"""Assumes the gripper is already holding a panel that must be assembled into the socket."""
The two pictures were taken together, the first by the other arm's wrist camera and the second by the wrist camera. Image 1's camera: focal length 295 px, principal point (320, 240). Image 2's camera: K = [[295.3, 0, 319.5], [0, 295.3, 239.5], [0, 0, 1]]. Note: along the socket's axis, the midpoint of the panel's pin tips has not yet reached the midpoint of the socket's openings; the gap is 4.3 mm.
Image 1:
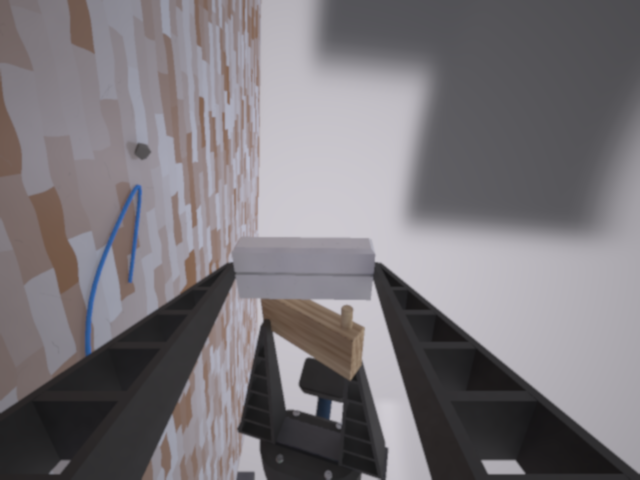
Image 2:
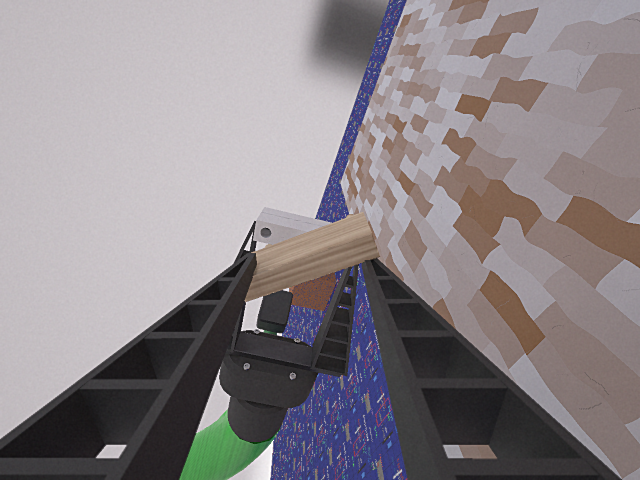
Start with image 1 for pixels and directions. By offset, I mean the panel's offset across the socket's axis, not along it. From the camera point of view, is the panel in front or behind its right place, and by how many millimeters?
Behind, 6.8 mm
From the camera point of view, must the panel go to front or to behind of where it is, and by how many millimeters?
To front, 6.8 mm
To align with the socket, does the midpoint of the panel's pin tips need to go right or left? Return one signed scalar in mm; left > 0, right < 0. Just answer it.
0.8
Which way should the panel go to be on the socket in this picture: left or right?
left
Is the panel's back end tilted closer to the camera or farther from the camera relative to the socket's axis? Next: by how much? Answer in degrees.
0 degrees
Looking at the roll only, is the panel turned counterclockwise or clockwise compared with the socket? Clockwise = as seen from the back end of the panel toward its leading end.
Counterclockwise
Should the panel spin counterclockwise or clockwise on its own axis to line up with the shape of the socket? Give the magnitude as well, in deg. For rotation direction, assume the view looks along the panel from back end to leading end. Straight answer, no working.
35 degrees clockwise
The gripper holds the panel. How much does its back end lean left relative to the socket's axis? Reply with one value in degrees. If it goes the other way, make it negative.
0
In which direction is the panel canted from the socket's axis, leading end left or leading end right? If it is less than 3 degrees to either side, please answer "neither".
neither
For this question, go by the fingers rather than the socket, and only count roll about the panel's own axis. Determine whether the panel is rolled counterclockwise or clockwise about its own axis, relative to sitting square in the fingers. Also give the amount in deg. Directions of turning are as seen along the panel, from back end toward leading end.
21 degrees counterclockwise
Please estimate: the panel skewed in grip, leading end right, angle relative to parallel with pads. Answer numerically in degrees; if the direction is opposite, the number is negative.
0
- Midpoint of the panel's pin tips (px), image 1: (307, 288)
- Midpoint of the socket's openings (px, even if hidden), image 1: (305, 290)
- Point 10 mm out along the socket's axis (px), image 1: (306, 307)
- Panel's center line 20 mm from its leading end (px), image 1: (308, 319)
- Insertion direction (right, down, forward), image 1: [0.00, -0.87, -0.48]
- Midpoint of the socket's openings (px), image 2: (307, 242)
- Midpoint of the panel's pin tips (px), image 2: (309, 233)
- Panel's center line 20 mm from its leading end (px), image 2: (307, 250)
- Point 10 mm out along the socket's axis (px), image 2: (306, 250)
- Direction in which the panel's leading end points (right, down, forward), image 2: [0.01, -0.39, 0.92]
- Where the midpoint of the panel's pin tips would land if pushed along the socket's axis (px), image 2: (309, 230)
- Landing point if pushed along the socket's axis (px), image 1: (307, 281)
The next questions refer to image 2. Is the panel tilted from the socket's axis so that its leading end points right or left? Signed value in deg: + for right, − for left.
0
